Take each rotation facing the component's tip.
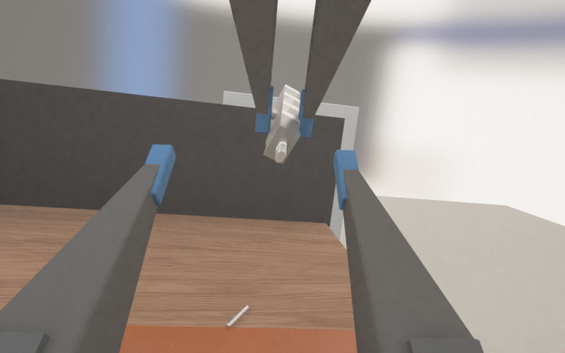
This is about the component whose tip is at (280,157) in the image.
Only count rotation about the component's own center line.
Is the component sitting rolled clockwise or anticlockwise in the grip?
clockwise
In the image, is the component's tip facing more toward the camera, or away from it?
toward
